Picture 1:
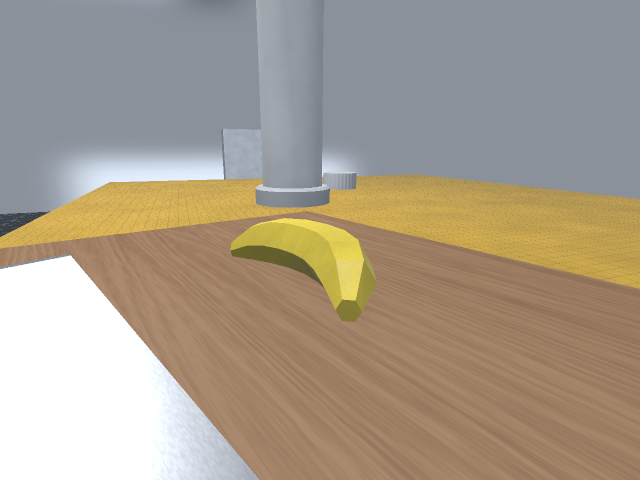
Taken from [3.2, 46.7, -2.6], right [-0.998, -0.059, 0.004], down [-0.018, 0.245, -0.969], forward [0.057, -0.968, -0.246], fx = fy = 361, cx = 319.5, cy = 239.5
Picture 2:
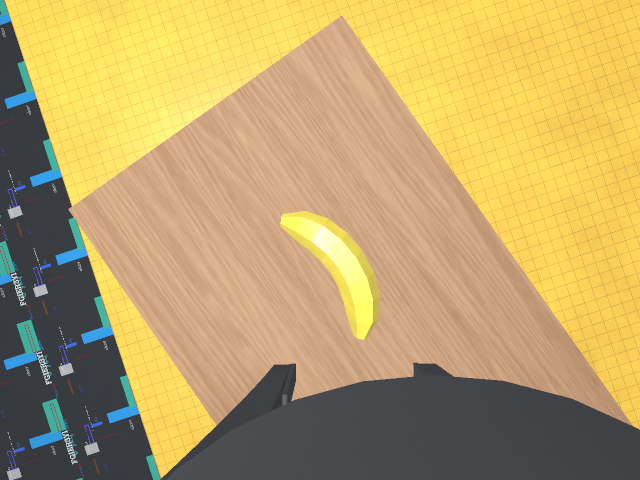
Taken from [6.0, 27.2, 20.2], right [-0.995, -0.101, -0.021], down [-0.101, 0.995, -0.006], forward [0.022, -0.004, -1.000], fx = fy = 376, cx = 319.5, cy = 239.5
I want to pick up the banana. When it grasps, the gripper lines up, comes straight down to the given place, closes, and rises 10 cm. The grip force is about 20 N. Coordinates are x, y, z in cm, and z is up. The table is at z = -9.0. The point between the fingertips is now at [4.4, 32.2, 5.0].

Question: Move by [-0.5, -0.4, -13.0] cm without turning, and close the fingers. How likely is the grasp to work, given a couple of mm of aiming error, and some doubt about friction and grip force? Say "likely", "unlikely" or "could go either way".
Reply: could go either way

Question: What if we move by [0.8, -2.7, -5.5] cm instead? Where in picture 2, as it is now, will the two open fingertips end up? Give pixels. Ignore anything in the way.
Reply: [294, 287] and [380, 286]

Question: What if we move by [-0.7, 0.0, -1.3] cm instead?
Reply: [315, 363] and [423, 363]
